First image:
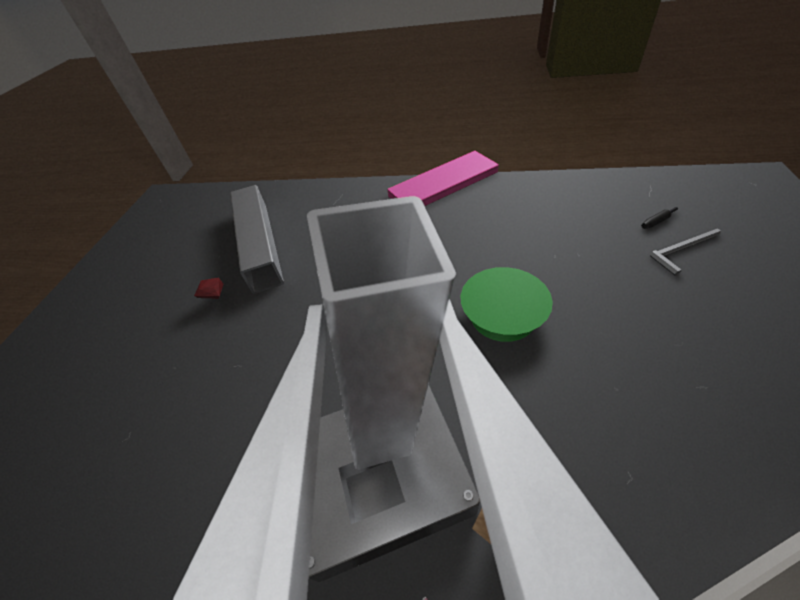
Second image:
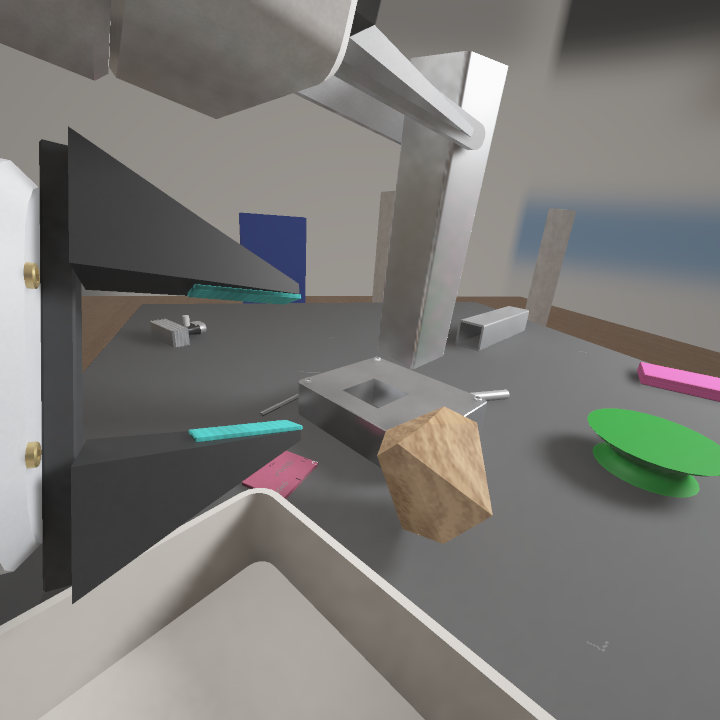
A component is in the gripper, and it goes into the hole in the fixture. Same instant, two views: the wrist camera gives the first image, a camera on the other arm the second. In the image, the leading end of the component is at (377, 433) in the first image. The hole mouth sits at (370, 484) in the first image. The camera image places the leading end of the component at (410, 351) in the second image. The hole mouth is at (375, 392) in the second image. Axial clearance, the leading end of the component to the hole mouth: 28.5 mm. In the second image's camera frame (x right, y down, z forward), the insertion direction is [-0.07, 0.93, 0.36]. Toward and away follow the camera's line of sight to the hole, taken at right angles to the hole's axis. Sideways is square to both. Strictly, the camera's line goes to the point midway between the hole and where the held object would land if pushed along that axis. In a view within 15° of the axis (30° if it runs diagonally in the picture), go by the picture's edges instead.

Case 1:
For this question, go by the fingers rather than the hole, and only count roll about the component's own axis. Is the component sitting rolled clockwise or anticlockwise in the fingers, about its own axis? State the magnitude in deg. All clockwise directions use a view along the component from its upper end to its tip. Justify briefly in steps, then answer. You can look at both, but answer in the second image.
Across its tip, its midline runs from (392, 341) to (429, 362)
Square in the fingers, that would run from (395, 341) to (426, 363)
So it's rolled about 10° anticlockwise
Final answer: 10 degrees anticlockwise

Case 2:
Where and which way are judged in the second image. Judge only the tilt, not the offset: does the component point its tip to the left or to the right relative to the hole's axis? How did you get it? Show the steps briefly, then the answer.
Tip at (410, 351)
50 mm back along its center line: (423, 271)
If it were straight, that would be at (420, 268)
The difference has a component of 2.7 px to the right
At about 1.83 px/mm, that's 2.7 / 1.83 = 1.5 mm
Its upper end leans asin(1.5 / 50) = 2° that way, so its tip points to the left
Final answer: Left

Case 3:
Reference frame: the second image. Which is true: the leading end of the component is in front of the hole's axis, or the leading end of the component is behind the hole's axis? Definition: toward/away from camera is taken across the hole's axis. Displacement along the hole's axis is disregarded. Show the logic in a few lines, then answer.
The second image: tip at (410, 351), hole at (375, 392)
The first image: tip at (377, 433), hole at (370, 484)
Let g be the gap along the axis, d the offset away from the second image's camera, and s the offset to the right in the second image
s ≈ 18.4 mm
In the second image it looks 26.6 mm out along the axis: 0.9 g + 0.43 d - 0.02 s = 26.6
In the first image it looks 18.6 mm out along the axis: 0.32 g + 0.87 d + 0.38 s = 18.6
Solving: g = 28.6 mm, d = 2.8 mm
Final answer: Behind

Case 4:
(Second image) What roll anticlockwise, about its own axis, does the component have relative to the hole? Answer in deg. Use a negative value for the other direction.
-4

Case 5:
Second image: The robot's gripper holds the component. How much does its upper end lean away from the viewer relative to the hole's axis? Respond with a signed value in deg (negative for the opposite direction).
-9
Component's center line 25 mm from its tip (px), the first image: (377, 416)
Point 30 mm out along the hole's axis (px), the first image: (360, 466)
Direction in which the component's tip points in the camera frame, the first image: [-0.05, 0.61, 0.79]
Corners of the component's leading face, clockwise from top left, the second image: (375, 348), (408, 336), (444, 355), (412, 369)
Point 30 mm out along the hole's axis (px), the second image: (380, 347)
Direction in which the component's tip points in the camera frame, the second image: [-0.08, 0.86, 0.51]
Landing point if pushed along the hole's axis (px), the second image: (404, 393)
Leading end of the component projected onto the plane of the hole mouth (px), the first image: (385, 452)

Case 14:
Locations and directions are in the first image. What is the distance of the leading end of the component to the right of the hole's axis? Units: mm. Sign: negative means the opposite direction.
14.6

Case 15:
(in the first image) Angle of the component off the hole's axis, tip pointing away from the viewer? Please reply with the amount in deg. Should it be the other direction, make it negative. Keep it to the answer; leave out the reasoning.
7

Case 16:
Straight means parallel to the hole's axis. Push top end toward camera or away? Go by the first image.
away
